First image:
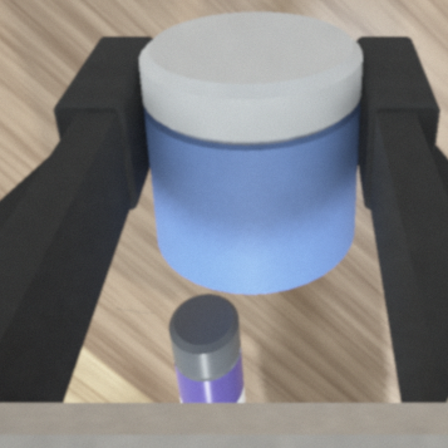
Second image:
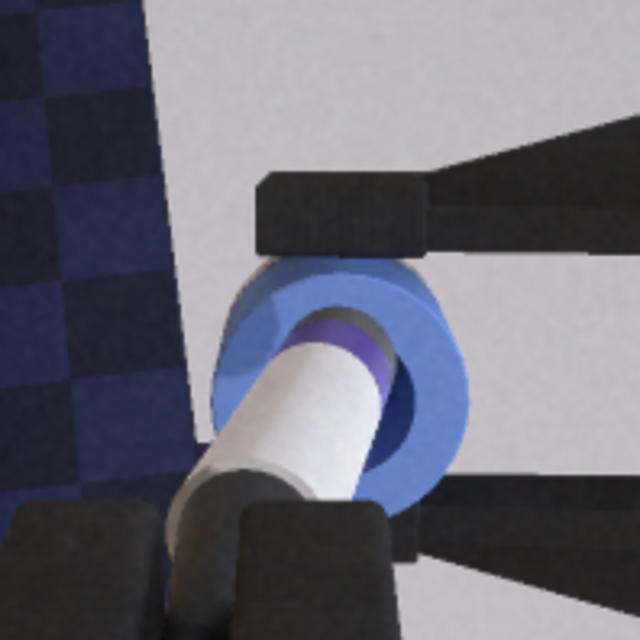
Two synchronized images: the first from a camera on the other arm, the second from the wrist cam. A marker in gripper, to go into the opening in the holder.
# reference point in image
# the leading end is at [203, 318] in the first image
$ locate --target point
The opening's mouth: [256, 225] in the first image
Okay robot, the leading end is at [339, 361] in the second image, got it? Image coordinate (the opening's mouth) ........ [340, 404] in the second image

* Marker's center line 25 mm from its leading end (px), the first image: [213, 400]
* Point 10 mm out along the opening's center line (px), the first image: [258, 273]
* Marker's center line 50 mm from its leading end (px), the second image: [268, 498]
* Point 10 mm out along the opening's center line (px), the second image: [342, 424]
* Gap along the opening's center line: 20.9 mm
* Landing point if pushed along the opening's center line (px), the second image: [335, 323]
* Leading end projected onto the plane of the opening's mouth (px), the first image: [196, 222]
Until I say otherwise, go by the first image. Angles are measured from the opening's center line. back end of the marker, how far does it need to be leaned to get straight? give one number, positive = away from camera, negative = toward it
-8°
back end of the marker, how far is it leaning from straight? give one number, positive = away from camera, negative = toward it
+8°
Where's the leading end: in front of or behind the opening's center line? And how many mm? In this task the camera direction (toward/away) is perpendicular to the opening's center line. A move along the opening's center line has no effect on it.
Behind, 2.0 mm
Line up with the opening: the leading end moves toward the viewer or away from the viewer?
Toward
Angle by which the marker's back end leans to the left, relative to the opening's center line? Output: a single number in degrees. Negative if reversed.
-1
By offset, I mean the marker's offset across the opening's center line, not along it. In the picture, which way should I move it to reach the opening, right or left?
right
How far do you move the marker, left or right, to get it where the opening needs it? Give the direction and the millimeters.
9.9 mm right
